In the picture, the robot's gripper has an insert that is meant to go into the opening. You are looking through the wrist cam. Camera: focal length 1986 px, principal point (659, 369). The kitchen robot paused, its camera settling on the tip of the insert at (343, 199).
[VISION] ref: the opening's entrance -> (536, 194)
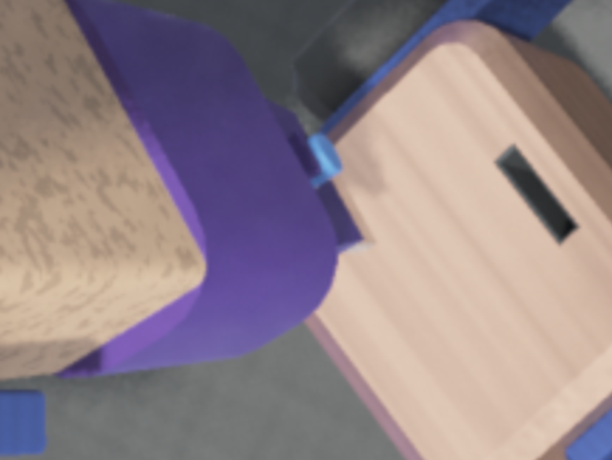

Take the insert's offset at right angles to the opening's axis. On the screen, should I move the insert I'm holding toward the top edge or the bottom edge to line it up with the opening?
top
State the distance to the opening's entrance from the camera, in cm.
13.0 cm
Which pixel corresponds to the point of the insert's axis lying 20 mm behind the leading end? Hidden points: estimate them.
(192, 188)
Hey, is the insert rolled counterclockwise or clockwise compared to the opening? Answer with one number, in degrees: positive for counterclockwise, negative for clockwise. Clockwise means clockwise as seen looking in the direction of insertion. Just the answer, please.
-11
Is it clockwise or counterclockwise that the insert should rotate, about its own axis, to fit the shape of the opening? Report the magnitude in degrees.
11° counterclockwise
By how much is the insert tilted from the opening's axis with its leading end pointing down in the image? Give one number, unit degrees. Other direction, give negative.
-2
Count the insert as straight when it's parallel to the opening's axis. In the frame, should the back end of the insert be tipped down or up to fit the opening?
up
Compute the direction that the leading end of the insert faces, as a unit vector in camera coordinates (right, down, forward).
[0.20, -0.06, 0.98]
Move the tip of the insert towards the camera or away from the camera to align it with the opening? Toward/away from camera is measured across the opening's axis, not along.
towards
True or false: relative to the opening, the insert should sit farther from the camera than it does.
False
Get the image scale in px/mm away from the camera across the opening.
14.1
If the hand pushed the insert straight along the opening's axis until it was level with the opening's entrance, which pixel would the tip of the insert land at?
(475, 225)
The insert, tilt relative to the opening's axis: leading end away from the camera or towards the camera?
away
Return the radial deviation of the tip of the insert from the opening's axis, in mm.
4.7
